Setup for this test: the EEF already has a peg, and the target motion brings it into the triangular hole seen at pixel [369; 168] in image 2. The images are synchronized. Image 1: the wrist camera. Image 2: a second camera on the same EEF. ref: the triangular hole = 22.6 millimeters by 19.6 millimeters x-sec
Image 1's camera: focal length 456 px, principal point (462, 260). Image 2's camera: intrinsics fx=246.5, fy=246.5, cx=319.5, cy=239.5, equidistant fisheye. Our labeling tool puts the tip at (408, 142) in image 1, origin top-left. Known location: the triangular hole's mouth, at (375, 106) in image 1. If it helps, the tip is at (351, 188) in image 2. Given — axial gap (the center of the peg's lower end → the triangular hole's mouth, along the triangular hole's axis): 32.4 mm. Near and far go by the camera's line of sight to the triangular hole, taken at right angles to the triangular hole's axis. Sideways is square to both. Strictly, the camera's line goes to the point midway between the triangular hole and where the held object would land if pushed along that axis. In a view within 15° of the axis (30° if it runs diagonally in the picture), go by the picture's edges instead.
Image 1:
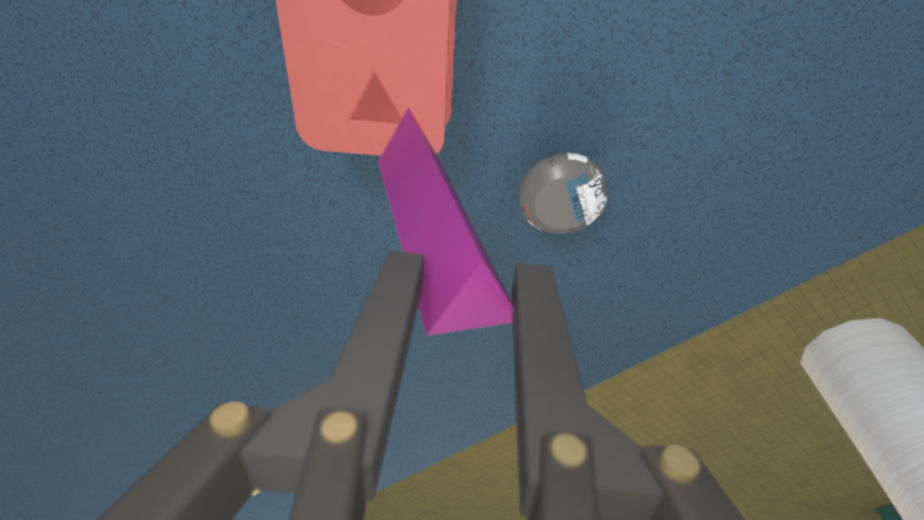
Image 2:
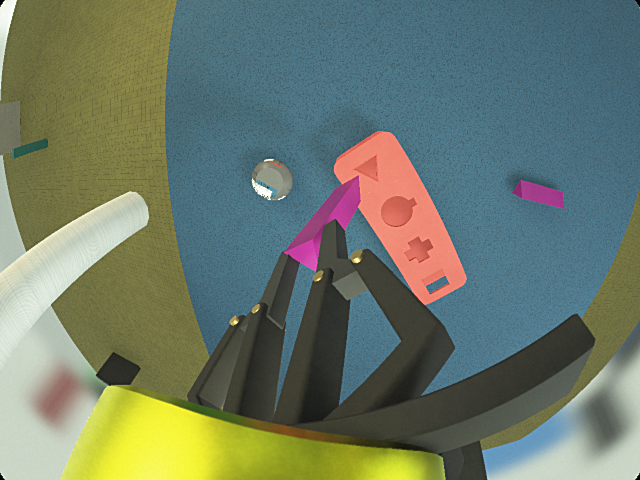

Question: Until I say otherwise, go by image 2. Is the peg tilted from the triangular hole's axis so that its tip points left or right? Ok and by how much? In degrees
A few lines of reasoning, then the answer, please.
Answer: Tip at (351, 188)
50 mm back along its center line: (329, 221)
If it were straight, that would be at (352, 209)
The difference has a component of 23.3 px left
At about 1.69 px/mm, that's 23.3 / 1.69 = 13.8 mm
Its back end leans asin(13.8 / 50) = 16° that way, so its tip points right
So: Right, 16°

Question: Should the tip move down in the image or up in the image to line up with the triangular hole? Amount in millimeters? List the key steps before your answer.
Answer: Tip at (351, 188), triangular hole at (369, 168)
Gap along the axis ≈ 32.4 mm
Pushed straight in, it lands at (351, 179)
Its miss has a component of 11.9 px down in the image
Scale that way ≈ 1.09 px/mm
Offset = 11.9 / 1.09 = 10.9 mm
So: Up, 10.9 mm

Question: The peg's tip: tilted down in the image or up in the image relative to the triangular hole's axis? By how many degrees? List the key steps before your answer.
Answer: Tip at (351, 188)
50 mm back along its center line: (329, 221)
If it were straight, that would be at (352, 209)
The difference has a component of 14.2 px down in the image
At about 1.58 px/mm, that's 14.2 / 1.58 = 9.0 mm
Its back end leans asin(9.0 / 50) = 10° that way, so its tip points up in the image
So: Up, 10°

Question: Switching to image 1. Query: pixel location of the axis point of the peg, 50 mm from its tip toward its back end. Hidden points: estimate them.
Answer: (441, 220)

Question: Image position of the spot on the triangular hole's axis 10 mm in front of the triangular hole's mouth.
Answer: (370, 115)

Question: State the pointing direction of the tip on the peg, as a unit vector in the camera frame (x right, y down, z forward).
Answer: [-0.26, -0.61, 0.75]

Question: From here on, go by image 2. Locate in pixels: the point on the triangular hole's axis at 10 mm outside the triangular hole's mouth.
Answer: (370, 170)

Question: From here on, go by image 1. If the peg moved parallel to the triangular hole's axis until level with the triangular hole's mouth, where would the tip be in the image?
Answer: (421, 111)
